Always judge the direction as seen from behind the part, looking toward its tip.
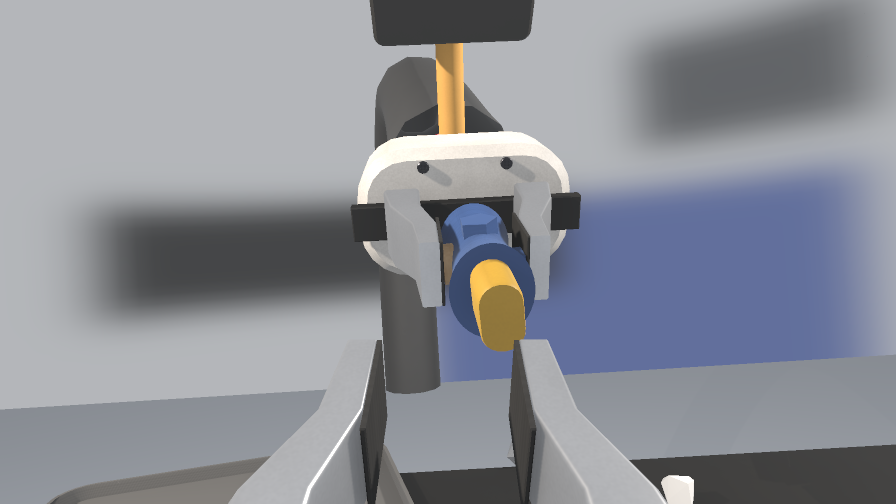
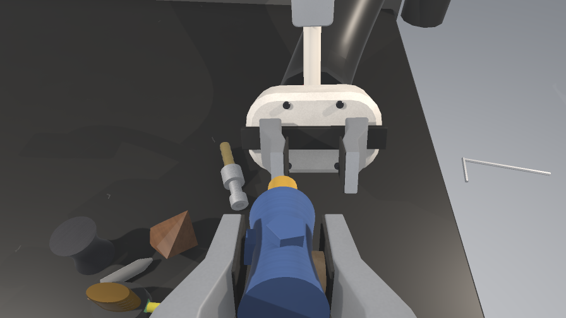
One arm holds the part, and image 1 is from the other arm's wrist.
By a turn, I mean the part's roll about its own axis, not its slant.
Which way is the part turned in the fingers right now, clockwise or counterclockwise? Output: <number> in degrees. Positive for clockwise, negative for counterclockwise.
5

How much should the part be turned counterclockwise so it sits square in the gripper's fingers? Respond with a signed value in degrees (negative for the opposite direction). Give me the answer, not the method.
5
